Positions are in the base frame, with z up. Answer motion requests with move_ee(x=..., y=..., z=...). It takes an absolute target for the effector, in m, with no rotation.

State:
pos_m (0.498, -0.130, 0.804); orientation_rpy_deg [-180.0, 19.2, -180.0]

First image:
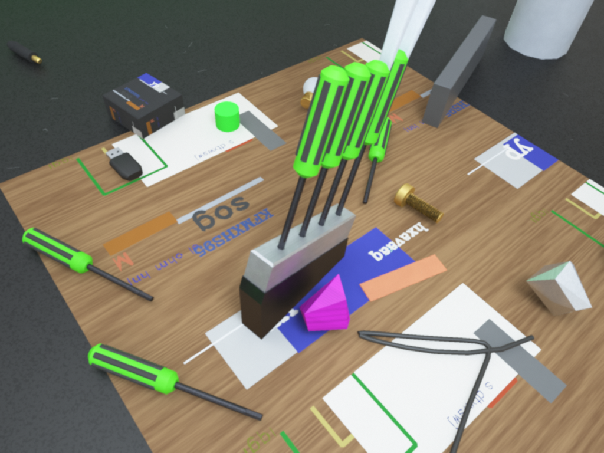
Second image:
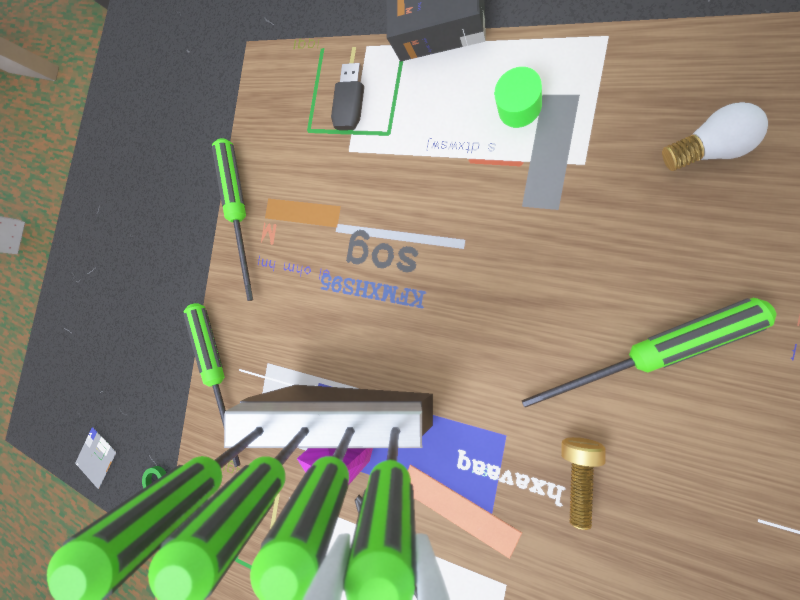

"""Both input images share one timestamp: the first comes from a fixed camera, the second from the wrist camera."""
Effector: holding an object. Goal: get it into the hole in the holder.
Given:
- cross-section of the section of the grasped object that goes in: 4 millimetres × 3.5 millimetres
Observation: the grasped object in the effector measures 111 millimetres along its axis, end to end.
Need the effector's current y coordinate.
-0.130
